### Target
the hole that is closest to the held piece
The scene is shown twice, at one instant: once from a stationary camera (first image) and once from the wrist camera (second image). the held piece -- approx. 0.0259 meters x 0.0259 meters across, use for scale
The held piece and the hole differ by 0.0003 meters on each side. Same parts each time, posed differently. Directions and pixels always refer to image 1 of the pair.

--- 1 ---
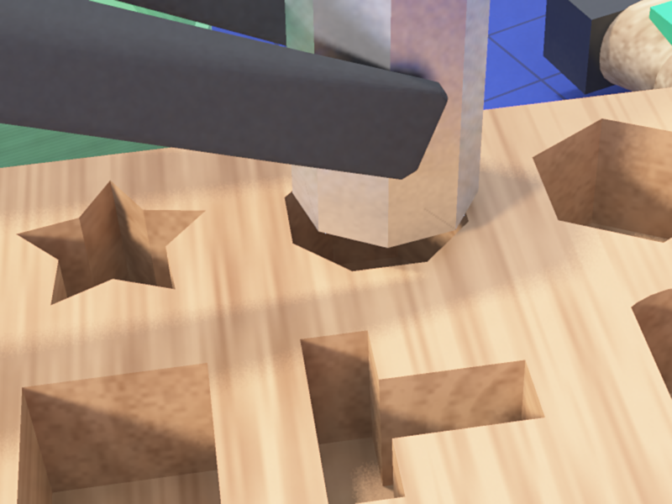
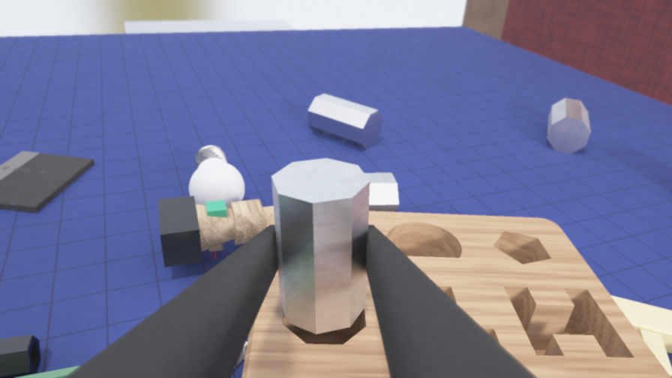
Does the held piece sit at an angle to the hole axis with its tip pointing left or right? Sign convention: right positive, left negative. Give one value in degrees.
-1.9
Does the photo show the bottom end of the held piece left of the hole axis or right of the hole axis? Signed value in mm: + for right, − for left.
1.6
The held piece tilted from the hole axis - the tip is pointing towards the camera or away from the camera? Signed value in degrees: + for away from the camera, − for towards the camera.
-4.1
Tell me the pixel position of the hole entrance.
x=375, y=209
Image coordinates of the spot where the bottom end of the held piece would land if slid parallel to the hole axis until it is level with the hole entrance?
x=385, y=204
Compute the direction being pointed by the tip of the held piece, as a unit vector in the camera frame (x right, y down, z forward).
[0.01, 0.80, 0.61]

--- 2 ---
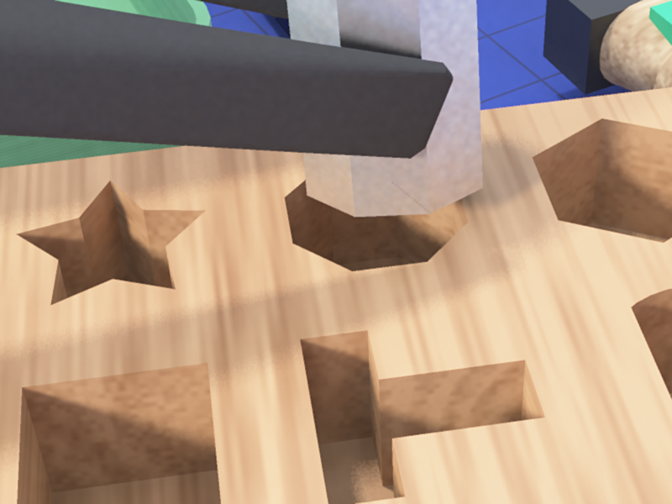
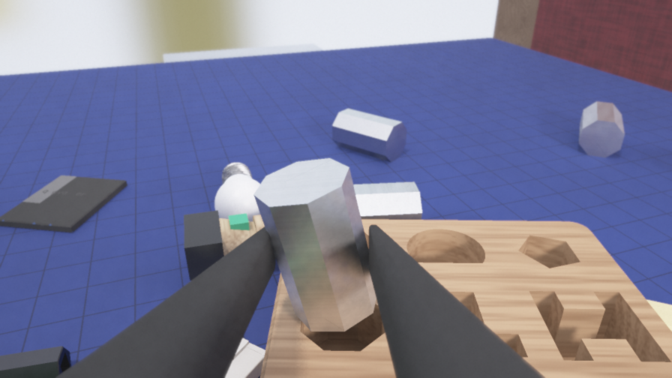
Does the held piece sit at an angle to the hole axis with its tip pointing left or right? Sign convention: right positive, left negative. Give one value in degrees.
2.3
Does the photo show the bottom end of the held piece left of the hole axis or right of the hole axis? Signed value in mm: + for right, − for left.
3.2
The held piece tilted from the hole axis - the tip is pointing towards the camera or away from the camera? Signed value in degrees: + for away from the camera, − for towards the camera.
-12.5
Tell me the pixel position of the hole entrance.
x=375, y=209
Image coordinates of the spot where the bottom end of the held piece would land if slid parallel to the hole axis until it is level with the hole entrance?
x=396, y=198
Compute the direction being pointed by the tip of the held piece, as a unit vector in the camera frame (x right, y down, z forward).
[0.08, 0.87, 0.48]

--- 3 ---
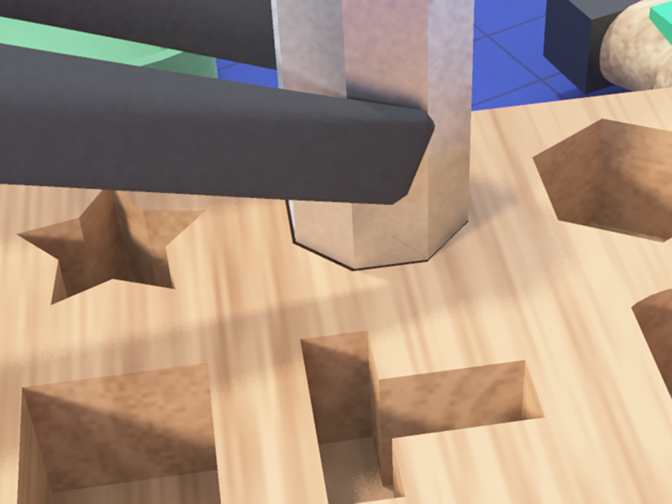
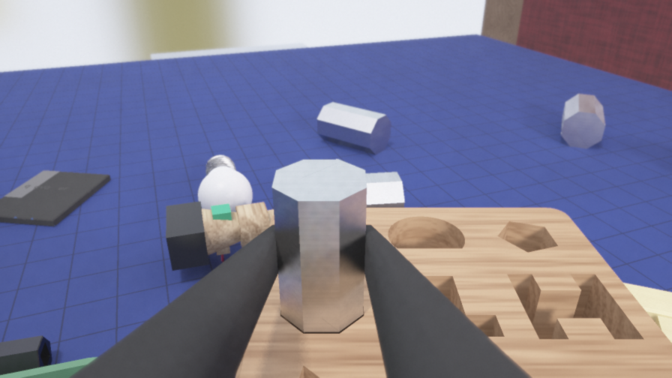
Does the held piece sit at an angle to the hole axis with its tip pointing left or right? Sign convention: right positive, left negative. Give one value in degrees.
-0.1
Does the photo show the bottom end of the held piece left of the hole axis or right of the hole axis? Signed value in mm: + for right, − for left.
0.3
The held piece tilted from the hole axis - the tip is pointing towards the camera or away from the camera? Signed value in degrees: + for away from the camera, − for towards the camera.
-0.1
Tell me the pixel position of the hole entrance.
x=375, y=209
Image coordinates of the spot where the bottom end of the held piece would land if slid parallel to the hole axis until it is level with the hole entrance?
x=376, y=208
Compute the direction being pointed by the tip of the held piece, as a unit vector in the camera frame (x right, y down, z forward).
[0.04, 0.75, 0.66]

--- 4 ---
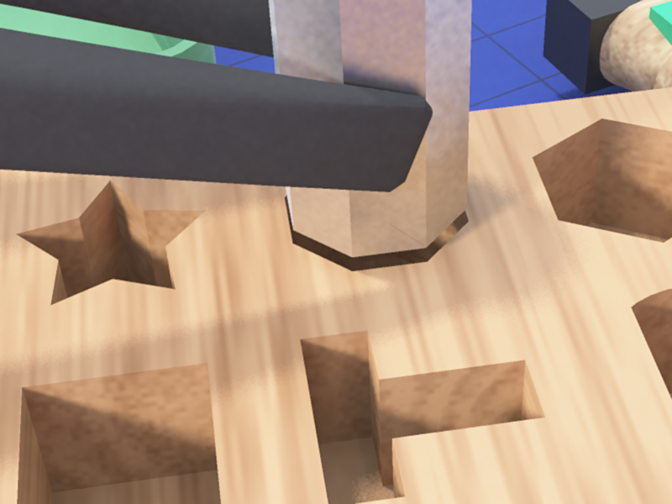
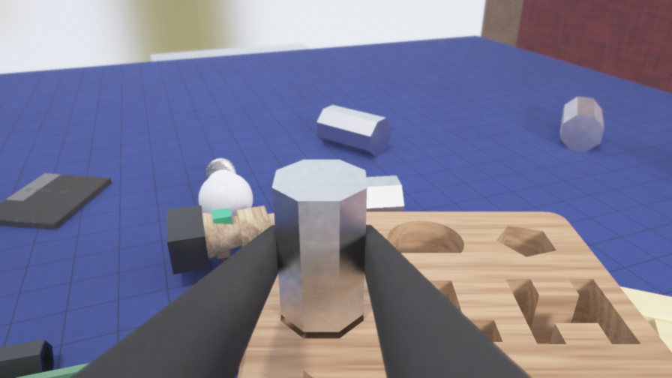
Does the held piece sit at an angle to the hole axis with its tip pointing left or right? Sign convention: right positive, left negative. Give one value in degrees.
0.0
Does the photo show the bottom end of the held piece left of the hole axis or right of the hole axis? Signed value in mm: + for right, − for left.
0.0
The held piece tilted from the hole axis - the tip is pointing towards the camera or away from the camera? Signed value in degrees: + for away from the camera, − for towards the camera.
0.0
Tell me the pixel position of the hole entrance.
x=375, y=209
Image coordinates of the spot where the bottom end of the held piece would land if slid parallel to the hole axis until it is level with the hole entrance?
x=375, y=209
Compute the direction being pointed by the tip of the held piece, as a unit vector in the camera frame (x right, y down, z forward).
[0.05, 0.75, 0.66]
